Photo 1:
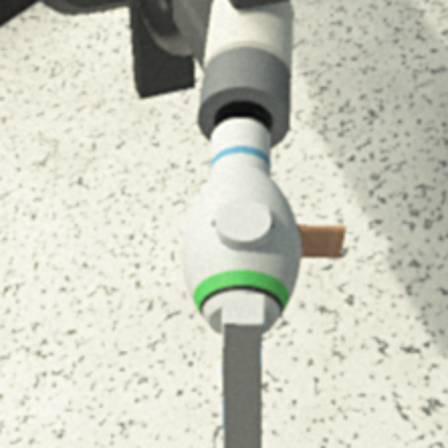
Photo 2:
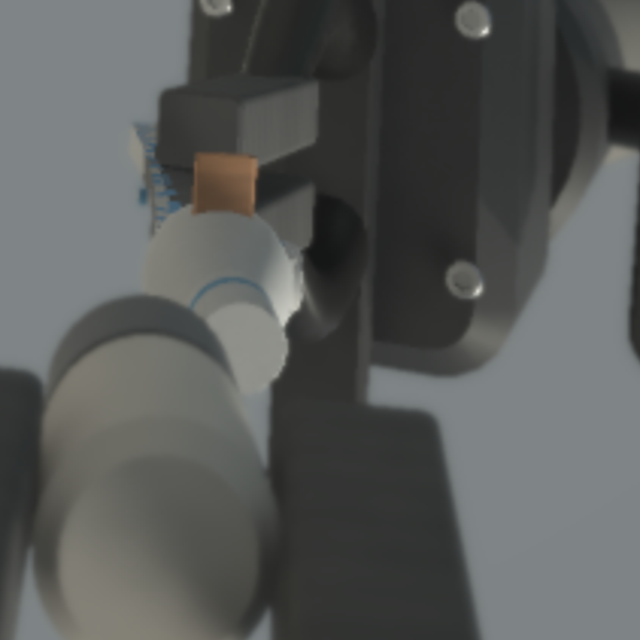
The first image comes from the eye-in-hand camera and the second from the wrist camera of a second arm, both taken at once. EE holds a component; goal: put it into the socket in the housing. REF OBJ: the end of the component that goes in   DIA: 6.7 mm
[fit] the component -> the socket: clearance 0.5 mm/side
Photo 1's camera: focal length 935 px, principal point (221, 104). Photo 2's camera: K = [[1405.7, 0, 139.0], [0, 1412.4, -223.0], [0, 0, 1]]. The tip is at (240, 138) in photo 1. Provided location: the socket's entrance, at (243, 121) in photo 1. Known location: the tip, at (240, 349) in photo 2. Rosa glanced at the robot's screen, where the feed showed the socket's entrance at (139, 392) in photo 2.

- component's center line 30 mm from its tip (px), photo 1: (241, 377)
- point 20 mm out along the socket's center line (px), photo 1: (232, 245)
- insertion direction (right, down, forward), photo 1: [0.08, -0.68, 0.73]
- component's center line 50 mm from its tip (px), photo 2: (181, 179)
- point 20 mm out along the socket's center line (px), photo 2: (130, 308)
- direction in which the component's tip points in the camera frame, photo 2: [0.05, -0.04, -1.00]
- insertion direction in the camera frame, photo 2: [0.04, -0.11, -0.99]
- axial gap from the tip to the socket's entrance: 11 mm
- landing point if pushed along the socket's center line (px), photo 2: (258, 398)
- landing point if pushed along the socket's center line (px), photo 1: (246, 77)

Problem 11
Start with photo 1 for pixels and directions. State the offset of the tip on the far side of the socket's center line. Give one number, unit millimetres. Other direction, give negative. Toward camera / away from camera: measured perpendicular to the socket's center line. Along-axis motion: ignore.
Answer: -8

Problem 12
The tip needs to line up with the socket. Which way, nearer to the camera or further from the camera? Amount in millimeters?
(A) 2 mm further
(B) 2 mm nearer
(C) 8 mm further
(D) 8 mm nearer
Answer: C

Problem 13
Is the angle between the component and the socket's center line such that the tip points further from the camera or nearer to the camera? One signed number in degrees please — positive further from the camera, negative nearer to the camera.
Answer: -1

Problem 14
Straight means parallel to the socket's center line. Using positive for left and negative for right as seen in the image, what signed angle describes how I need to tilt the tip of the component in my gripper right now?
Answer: -4°

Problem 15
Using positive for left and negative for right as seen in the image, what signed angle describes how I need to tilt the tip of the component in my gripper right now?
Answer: -4°

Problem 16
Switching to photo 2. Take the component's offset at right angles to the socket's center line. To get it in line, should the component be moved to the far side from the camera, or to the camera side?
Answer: To the camera side, 2 mm.

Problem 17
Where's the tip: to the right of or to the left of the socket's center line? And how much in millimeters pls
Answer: right, 7 mm
